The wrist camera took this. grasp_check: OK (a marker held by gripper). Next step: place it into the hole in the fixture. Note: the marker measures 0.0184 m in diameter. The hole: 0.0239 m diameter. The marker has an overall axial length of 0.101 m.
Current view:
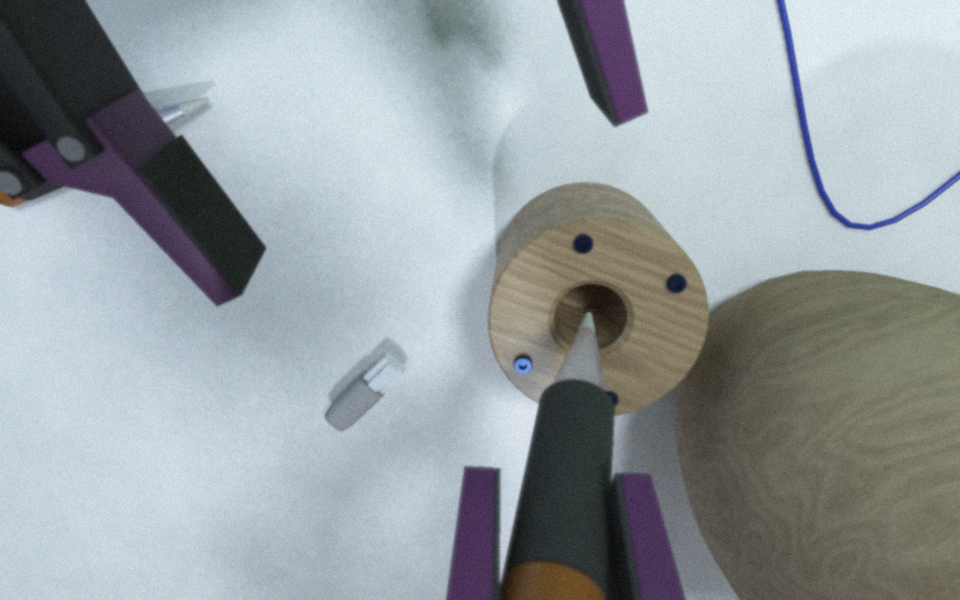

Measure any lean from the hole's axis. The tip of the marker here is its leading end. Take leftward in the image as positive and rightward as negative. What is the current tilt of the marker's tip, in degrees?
-11°
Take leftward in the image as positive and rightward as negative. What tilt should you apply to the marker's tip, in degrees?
11°
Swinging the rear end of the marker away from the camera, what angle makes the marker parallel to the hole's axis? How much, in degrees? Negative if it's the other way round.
-8
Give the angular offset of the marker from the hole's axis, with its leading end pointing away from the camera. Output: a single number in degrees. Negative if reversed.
-8
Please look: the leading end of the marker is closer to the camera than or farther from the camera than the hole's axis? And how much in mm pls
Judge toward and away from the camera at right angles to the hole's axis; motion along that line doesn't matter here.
Closer, 7.5 mm
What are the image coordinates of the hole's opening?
(591, 320)
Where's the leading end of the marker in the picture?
(588, 314)
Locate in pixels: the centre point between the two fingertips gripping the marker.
(551, 500)
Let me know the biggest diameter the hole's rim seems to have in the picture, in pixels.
74 px
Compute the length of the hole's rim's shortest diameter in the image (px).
67 px
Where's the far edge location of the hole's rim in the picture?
(599, 352)
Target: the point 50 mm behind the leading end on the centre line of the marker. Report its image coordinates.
(573, 429)
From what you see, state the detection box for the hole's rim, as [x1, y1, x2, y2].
[554, 285, 628, 353]
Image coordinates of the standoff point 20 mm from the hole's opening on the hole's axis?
(597, 346)
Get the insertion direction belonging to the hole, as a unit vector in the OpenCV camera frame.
[0.07, -0.36, 0.93]
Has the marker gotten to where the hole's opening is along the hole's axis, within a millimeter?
No
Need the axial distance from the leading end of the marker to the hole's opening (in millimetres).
12.7 mm
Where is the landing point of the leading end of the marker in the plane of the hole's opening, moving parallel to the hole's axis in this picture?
(584, 299)
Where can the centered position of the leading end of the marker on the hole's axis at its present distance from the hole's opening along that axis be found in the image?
(595, 336)
